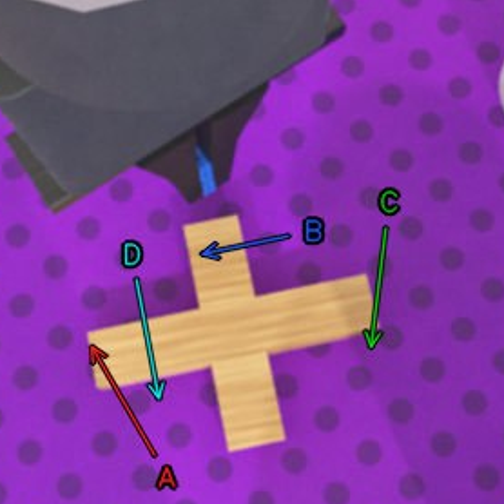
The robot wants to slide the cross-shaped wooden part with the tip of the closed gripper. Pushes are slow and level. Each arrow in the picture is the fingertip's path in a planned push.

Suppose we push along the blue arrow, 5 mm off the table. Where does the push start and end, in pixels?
From (288, 236) to (203, 253)

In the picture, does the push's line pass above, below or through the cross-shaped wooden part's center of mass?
Above it

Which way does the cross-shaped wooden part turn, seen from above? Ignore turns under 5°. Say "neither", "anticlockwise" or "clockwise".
anticlockwise
